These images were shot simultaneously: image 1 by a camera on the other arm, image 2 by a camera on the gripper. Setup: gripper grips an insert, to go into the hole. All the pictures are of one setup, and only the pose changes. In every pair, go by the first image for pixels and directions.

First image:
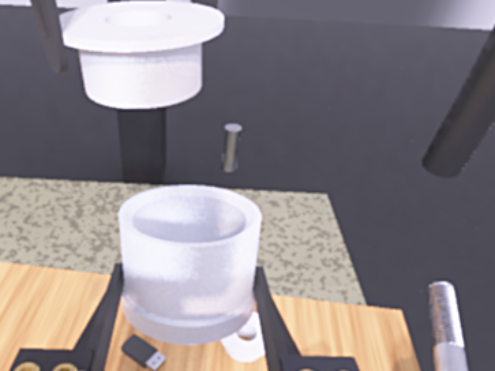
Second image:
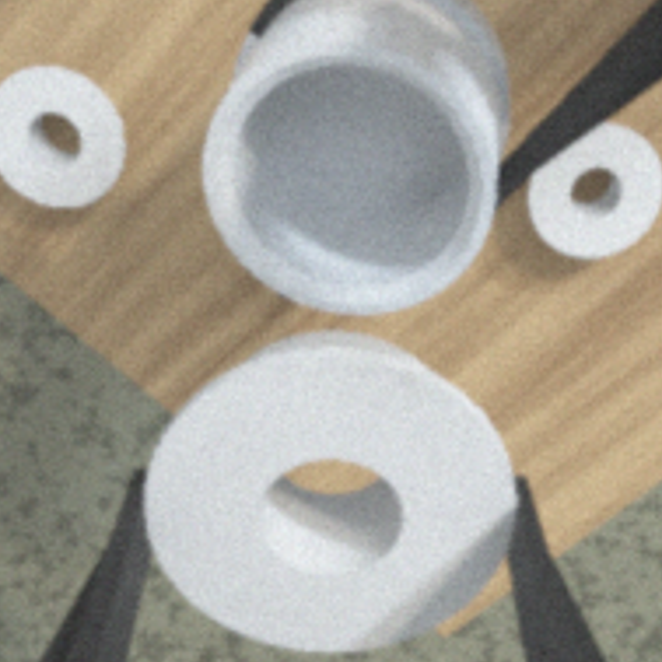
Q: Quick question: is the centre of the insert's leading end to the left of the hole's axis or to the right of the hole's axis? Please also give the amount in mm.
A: 13 mm left

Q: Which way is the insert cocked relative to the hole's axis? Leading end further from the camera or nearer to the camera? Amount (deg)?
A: 10.2° further

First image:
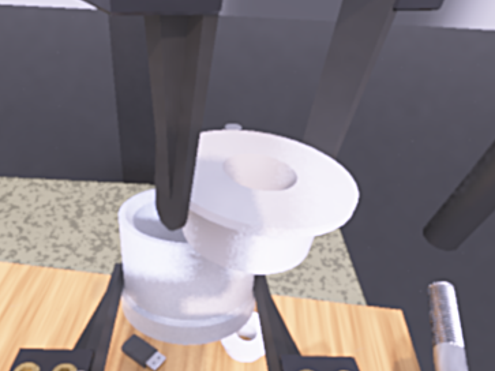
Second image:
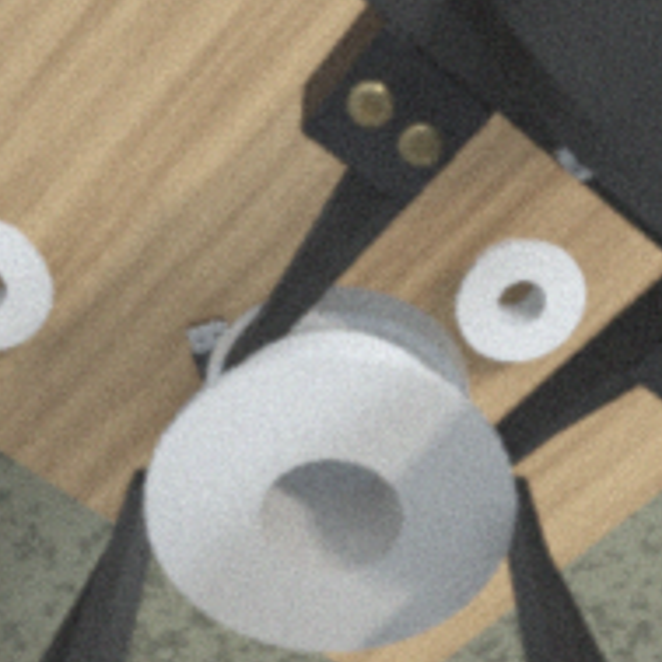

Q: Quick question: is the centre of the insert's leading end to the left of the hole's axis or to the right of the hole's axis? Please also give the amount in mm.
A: 15 mm right

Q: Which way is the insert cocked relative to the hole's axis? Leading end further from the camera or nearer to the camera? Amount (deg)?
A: 8.4° further

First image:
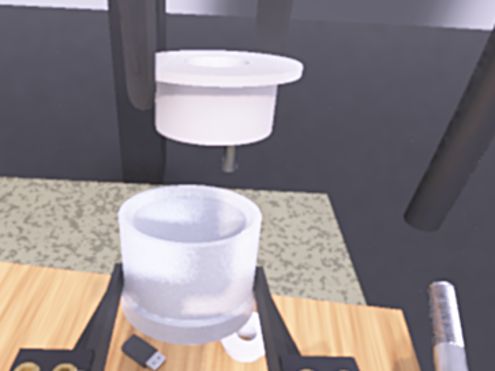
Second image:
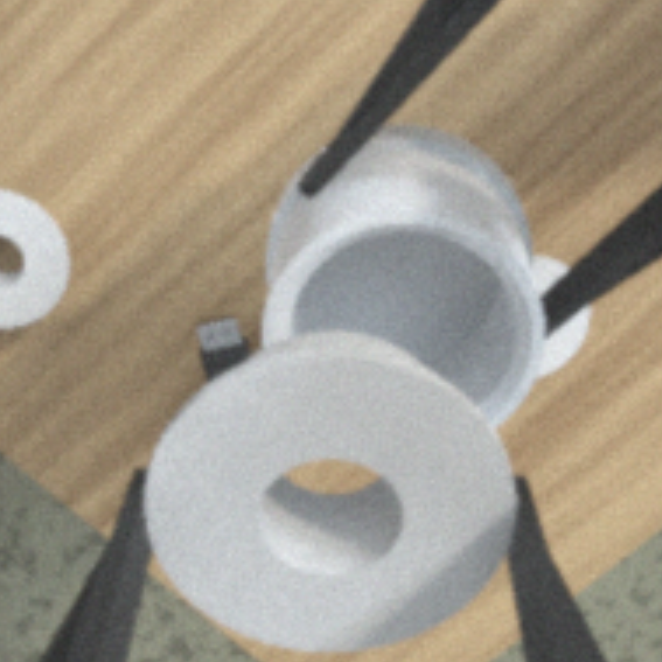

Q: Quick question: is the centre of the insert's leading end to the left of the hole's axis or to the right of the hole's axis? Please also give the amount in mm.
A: 6 mm right

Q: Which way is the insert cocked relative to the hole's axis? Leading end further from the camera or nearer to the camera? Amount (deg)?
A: 1.7° further
